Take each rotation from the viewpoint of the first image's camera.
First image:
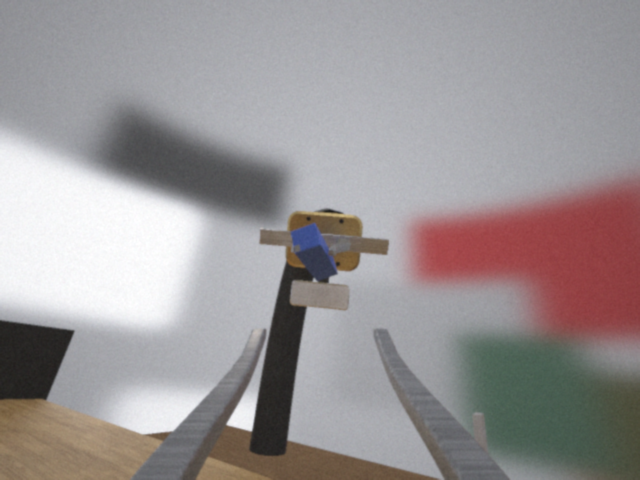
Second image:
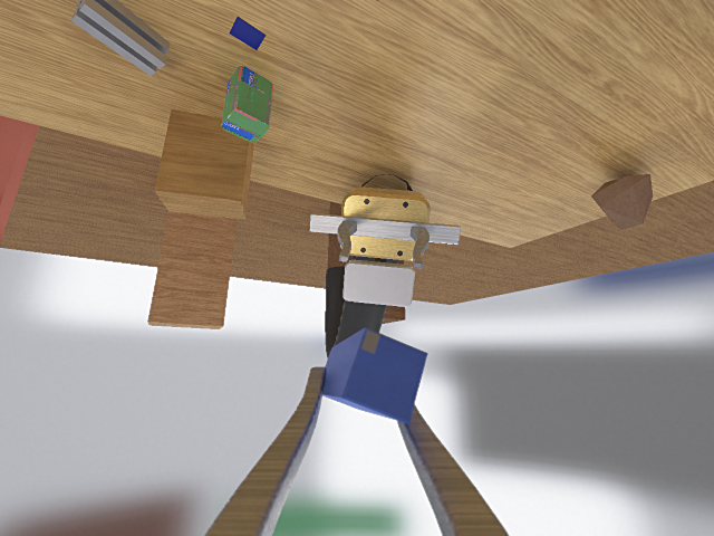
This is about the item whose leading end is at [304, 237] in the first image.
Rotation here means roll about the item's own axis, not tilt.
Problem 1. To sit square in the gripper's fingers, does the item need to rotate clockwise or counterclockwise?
Clockwise
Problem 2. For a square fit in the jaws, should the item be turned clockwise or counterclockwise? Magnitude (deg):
Clockwise, 20°
